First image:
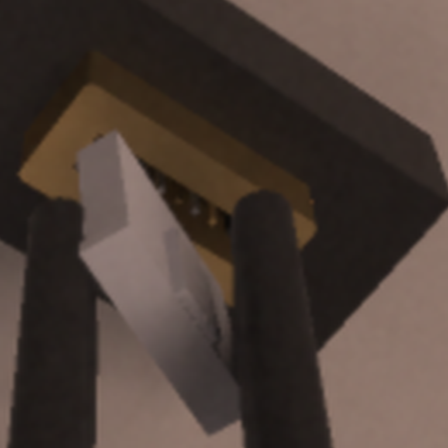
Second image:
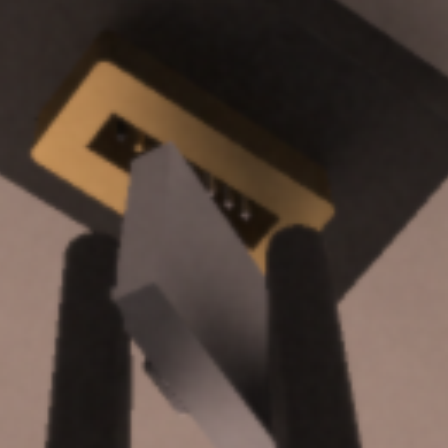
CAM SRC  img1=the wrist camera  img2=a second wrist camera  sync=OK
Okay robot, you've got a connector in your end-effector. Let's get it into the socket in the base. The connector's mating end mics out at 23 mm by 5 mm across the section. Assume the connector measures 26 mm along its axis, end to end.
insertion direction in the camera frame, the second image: [-0.02, -0.41, 0.91]
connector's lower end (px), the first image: (150, 220)
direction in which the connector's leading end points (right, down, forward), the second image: [0.04, -0.50, 0.87]
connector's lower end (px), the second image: (206, 226)

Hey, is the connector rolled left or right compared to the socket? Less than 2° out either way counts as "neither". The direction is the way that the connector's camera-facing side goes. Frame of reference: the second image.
right

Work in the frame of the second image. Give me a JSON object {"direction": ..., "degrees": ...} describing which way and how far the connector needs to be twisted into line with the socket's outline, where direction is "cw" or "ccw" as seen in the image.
{"direction": "ccw", "degrees": 24}
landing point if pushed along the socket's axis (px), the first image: (149, 189)
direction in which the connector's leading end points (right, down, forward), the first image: [-0.08, -0.33, 0.94]

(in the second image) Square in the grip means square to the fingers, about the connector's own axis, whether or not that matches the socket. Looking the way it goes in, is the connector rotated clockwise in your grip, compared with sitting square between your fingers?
No

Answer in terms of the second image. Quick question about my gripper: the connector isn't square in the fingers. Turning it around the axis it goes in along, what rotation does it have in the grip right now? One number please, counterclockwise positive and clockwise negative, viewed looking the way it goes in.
29°
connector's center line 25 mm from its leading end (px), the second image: (196, 371)
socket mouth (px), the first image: (169, 202)

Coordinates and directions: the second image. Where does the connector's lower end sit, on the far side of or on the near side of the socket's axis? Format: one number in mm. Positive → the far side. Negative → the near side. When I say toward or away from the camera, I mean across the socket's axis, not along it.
1.8

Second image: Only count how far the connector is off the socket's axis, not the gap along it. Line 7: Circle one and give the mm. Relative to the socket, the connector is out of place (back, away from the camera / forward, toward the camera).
Back, away from the camera, 1.8 mm
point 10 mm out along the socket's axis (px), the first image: (171, 247)
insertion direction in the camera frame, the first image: [-0.02, -0.41, 0.91]
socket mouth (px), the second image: (184, 183)

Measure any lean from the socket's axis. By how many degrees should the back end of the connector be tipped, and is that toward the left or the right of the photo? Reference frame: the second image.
4°, toward the right.

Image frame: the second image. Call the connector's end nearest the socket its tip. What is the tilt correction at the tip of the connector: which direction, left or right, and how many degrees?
Left, 4°
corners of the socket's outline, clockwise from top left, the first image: (99, 132), (264, 235), (236, 268), (72, 167)
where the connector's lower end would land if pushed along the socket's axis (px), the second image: (204, 196)

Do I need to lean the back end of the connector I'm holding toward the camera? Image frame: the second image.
Yes.

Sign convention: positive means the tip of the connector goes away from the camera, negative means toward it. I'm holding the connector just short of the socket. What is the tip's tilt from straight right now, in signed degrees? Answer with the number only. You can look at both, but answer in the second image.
-5
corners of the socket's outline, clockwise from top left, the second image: (112, 111), (281, 217), (252, 251), (85, 147)
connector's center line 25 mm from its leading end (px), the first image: (168, 328)
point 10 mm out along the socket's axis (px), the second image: (185, 226)
